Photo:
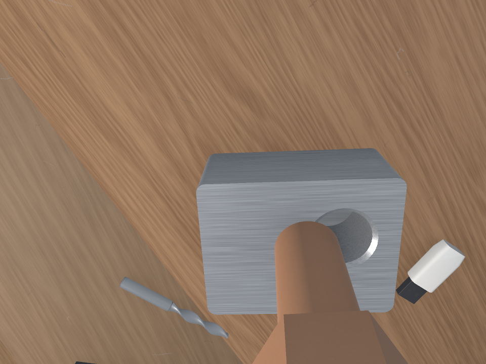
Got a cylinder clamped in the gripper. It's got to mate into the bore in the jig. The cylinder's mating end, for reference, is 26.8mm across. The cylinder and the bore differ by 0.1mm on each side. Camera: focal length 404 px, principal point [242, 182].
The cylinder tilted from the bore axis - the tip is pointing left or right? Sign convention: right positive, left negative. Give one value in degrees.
1
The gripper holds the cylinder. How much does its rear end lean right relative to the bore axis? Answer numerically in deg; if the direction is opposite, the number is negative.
-1
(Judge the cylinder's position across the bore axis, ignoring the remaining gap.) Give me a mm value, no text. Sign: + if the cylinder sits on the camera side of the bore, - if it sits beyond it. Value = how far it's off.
6.8
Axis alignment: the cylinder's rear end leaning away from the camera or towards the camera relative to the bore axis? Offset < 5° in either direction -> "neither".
neither
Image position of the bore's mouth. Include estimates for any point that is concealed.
[342, 239]
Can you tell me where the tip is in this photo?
[306, 249]
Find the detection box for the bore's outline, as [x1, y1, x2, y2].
[312, 212, 373, 265]
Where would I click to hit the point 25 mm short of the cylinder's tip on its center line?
[313, 287]
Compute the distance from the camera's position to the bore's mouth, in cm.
18.5 cm
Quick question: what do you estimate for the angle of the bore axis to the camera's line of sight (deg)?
32
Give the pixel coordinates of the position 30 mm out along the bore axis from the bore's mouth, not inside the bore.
[358, 280]
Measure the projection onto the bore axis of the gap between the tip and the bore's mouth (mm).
10.9
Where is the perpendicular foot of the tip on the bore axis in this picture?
[347, 253]
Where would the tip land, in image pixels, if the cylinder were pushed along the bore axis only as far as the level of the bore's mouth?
[304, 236]
